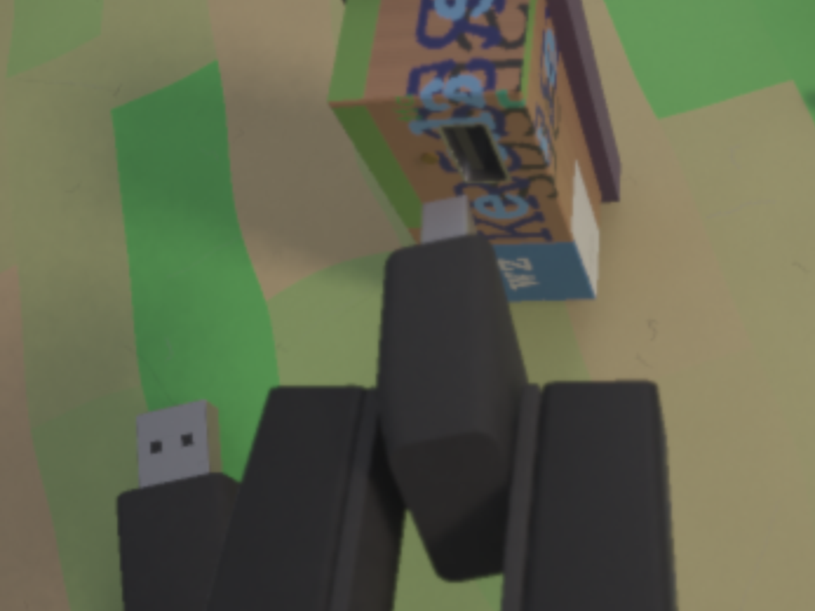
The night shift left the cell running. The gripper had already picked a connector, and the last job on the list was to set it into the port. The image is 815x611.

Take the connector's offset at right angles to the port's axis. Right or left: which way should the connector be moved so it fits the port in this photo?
right
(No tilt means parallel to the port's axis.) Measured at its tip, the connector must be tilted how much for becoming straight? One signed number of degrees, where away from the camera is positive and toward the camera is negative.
-33°
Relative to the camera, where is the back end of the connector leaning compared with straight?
Toward the camera
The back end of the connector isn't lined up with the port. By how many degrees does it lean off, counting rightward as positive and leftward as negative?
+3°
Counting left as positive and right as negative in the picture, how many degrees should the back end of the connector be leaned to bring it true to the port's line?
3°
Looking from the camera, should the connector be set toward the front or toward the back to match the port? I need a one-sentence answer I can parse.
It should be set toward the back.
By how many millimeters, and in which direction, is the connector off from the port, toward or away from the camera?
7.8 mm toward the camera
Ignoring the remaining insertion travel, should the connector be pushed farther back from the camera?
Yes.
